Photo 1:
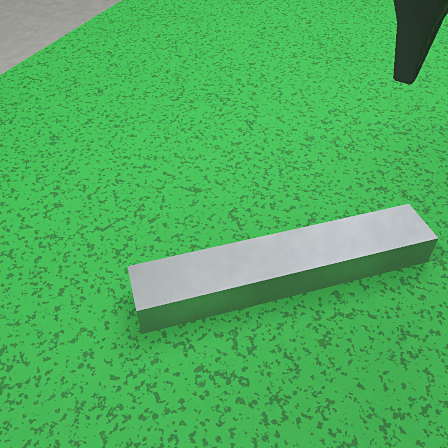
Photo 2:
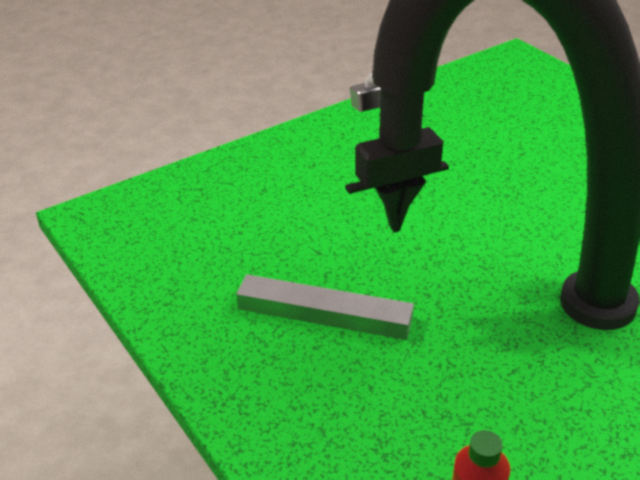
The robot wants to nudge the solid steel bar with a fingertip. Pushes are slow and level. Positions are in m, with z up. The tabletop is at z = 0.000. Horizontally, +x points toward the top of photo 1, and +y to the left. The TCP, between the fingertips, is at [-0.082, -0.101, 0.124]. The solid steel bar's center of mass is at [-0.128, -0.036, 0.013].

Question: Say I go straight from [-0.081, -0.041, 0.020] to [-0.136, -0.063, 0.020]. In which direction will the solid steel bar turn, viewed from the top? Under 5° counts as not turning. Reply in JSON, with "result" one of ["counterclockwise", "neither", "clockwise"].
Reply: {"result": "clockwise"}
